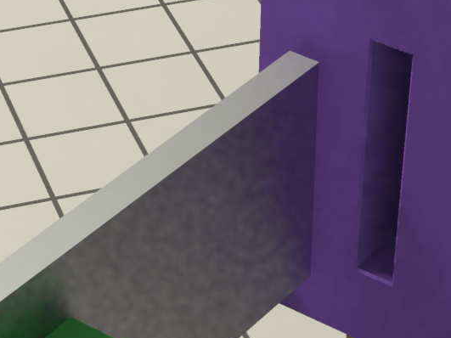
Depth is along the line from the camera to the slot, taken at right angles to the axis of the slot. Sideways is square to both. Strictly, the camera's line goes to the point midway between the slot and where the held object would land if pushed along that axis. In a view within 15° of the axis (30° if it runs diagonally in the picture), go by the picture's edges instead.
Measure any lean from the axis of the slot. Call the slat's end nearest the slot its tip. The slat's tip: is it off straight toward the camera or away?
Toward, by 2°.

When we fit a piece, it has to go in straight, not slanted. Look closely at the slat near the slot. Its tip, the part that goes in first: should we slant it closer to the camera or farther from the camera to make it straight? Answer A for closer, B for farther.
B

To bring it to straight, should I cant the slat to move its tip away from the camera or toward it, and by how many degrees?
Tip away from the camera, 2°

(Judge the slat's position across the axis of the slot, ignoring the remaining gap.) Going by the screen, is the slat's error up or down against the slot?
The error is up on the screen.

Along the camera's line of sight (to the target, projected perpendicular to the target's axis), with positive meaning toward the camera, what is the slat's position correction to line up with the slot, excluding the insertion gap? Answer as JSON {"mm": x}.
{"mm": 11.1}

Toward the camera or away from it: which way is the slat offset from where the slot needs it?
Away
